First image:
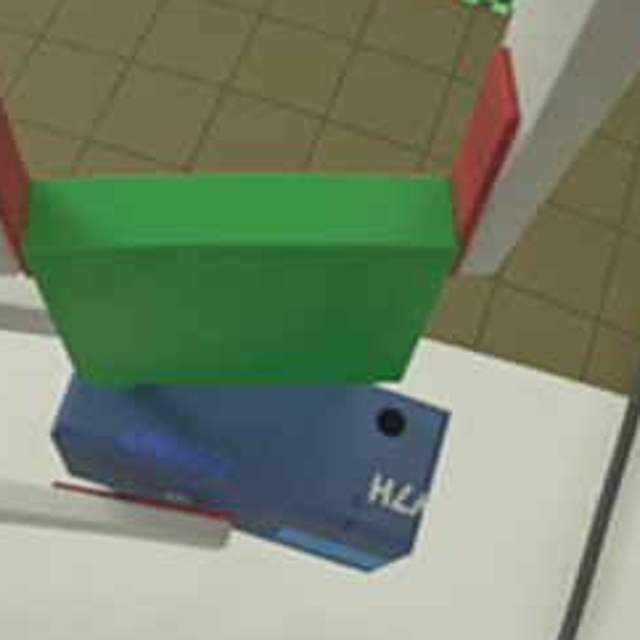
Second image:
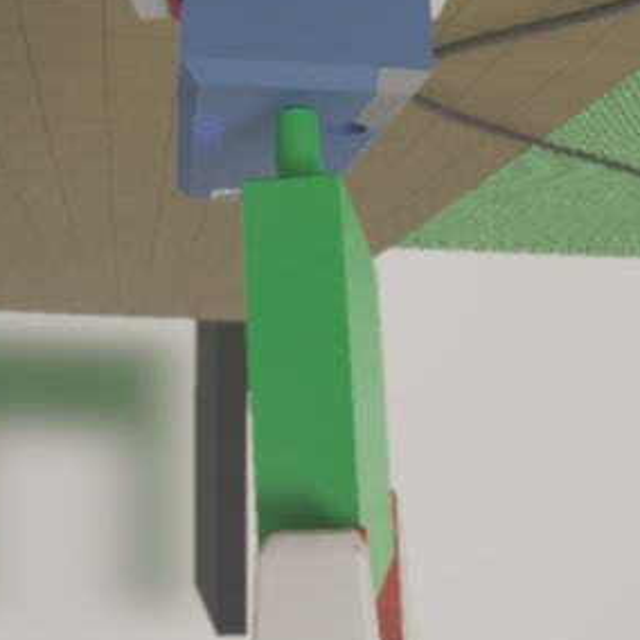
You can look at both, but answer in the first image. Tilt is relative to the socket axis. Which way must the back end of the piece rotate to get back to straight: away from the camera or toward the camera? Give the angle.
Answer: Toward the camera, 2.4°
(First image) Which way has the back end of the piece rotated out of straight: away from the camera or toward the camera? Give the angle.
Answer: Away from the camera, 2.4°
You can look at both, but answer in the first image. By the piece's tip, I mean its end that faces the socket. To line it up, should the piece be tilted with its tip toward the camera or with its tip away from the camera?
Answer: Tilt it 2.4° with its tip away from the camera.
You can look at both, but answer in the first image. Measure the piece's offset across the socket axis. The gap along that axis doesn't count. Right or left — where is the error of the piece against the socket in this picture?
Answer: Left
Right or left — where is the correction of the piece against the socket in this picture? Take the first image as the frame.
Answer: Right
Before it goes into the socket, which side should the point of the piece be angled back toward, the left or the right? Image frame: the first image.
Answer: It should be angled back toward the left.
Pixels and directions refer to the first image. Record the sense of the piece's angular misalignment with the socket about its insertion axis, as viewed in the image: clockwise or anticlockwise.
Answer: anticlockwise
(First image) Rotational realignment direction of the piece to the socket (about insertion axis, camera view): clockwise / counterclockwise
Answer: clockwise
